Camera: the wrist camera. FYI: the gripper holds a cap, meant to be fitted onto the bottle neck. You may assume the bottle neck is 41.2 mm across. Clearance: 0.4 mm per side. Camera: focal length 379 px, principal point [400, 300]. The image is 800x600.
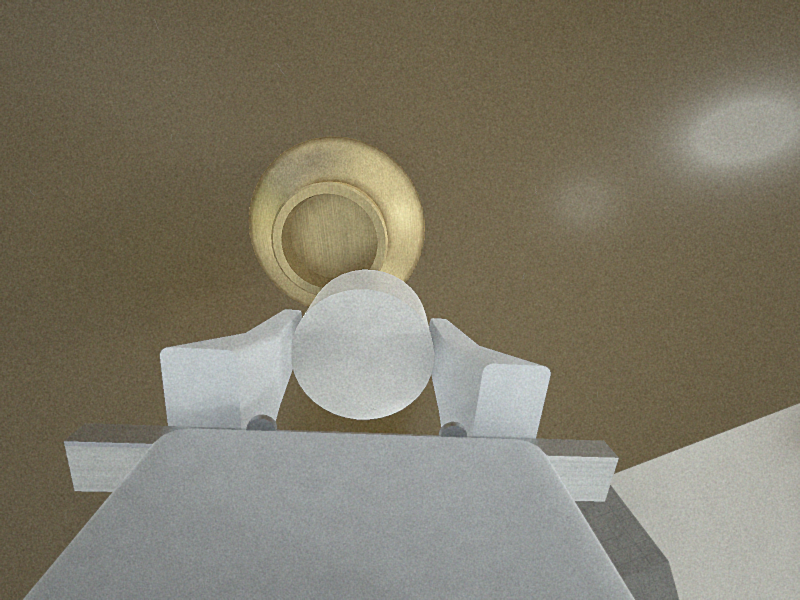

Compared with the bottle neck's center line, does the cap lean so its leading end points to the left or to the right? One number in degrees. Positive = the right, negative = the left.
2
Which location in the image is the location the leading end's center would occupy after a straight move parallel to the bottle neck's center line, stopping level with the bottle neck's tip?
[367, 325]
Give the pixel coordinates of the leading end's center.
[367, 327]
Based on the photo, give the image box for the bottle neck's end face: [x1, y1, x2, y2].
[273, 185, 385, 296]
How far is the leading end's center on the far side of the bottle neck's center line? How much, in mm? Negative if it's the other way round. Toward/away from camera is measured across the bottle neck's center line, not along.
27.3
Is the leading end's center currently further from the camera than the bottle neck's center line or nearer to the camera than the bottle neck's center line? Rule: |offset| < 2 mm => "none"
further
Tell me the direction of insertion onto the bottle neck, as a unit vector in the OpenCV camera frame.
[-0.06, -0.31, 0.95]
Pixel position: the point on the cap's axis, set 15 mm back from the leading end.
[365, 343]
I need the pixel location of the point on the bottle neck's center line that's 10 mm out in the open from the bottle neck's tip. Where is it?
[326, 248]
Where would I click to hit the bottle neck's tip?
[329, 243]
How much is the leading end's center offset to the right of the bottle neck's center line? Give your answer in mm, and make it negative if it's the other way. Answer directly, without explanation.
20.4
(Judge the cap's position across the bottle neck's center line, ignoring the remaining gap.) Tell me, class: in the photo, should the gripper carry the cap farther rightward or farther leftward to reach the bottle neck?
It should carry it farther leftward.
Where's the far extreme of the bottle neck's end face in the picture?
[318, 294]
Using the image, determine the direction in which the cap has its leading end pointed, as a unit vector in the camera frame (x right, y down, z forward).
[-0.02, -0.30, 0.95]
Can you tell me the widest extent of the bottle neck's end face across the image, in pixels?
115
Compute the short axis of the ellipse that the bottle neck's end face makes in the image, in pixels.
109
